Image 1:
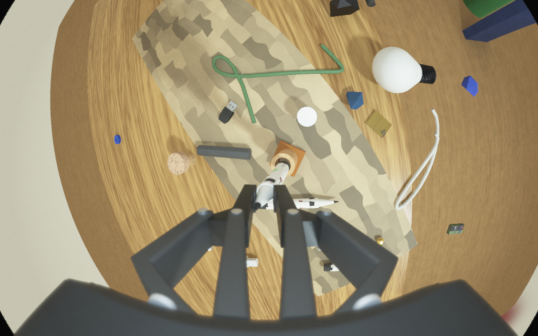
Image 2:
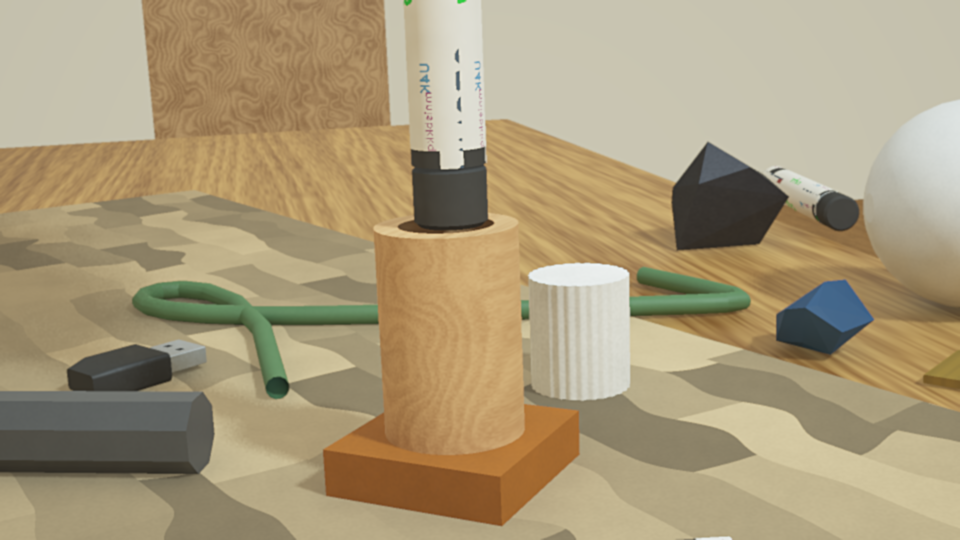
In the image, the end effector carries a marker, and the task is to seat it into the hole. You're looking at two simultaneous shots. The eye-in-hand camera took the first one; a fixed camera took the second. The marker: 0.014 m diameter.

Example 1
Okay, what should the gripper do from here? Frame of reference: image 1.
It's lined up and straight, so guide it straight in.
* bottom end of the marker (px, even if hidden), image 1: [283, 166]
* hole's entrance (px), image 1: [282, 165]
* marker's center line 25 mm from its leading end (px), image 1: [280, 171]
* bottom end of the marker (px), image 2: [451, 224]
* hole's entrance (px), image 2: [446, 224]
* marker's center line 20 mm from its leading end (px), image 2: [447, 117]
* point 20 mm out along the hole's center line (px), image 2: [441, 118]
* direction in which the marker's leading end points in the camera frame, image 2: [0.03, 0.97, 0.22]
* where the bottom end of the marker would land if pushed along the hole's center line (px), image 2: [451, 225]
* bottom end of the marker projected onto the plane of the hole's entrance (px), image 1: [283, 166]
